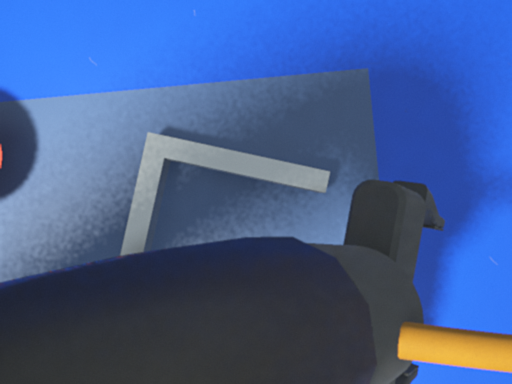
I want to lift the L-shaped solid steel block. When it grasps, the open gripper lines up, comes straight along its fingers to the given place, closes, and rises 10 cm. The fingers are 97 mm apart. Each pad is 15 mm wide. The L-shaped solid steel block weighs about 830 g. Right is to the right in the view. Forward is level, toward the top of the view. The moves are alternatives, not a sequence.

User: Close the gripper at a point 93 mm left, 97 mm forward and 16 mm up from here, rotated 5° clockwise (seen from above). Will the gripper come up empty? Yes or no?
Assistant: Yes

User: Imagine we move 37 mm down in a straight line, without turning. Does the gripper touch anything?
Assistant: No

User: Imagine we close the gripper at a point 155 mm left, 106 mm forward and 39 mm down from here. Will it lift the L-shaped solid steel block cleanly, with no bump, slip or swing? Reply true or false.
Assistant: true

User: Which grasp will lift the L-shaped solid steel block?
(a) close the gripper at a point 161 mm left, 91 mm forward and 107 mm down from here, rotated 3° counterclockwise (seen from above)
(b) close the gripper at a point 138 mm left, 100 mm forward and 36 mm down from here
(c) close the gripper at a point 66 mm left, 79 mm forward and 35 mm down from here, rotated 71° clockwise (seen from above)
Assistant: (b)
